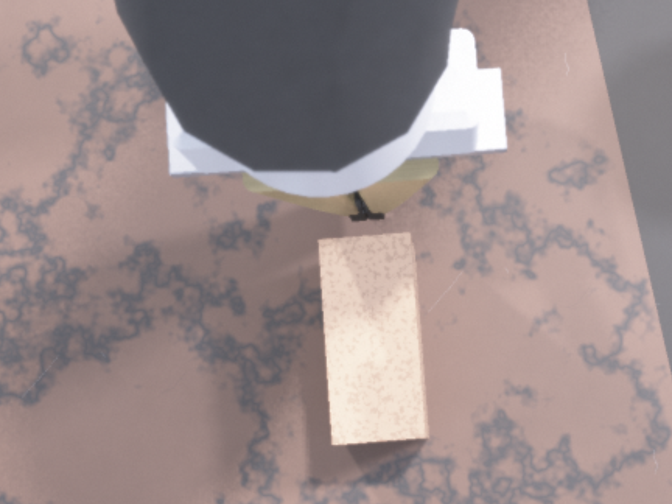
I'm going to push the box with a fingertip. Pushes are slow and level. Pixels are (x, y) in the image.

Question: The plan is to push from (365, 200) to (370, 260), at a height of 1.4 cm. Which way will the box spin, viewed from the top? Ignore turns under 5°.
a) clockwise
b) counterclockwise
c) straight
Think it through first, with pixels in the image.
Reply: In the image, it goes mostly down.
The center of mass is at (376, 342).
The push's line passes through the center of mass.
Pushing down, through the center of mass, slides it with almost no turn.
Answer: c
